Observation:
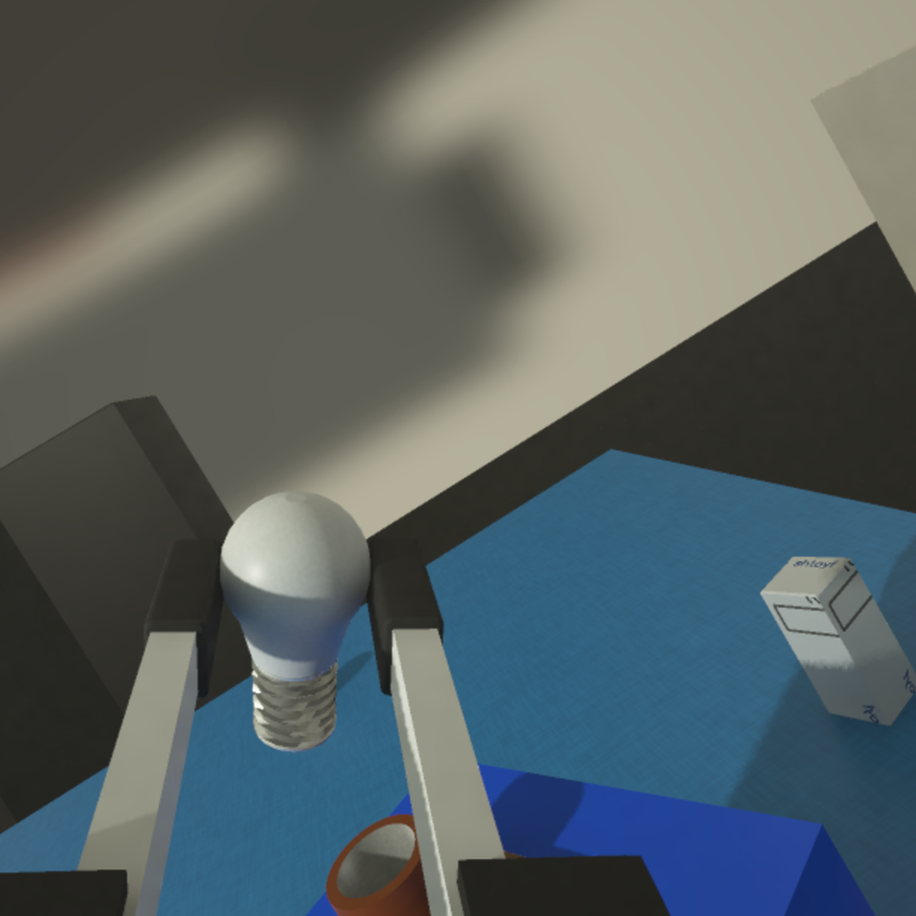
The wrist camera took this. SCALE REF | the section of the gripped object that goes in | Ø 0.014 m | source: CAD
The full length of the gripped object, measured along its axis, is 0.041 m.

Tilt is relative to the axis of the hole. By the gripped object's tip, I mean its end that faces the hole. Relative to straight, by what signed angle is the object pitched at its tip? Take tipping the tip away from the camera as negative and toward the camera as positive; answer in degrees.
-23°

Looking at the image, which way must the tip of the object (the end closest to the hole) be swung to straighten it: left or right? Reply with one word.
right

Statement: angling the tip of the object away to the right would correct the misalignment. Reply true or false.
true

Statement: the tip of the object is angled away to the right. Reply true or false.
false
